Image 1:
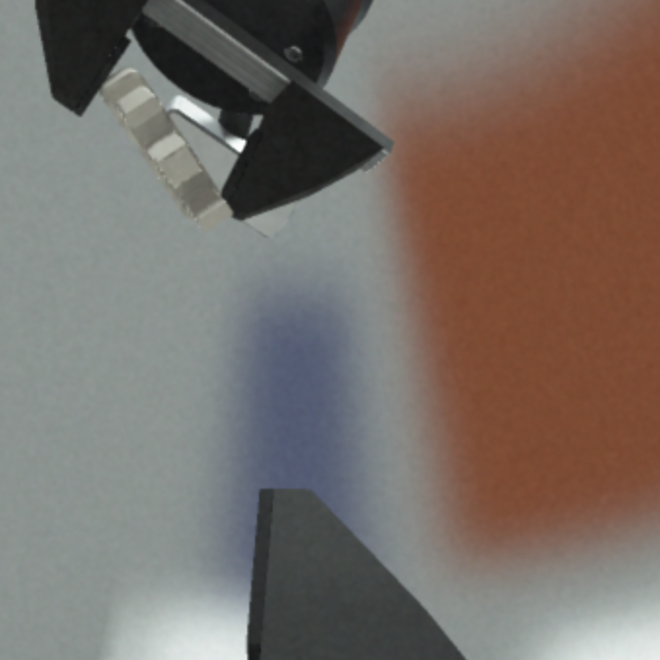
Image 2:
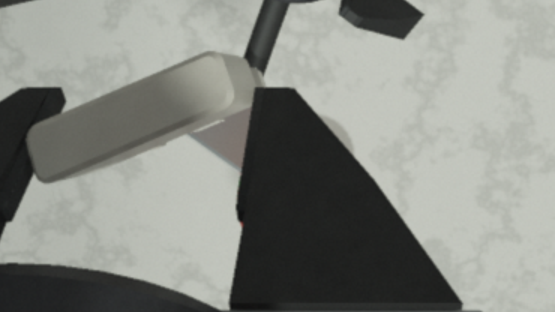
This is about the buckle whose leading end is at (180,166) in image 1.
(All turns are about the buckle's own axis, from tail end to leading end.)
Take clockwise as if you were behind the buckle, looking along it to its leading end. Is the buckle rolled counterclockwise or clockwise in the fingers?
counterclockwise
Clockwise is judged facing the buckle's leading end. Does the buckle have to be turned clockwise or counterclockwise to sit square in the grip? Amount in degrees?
counterclockwise, 22 deg
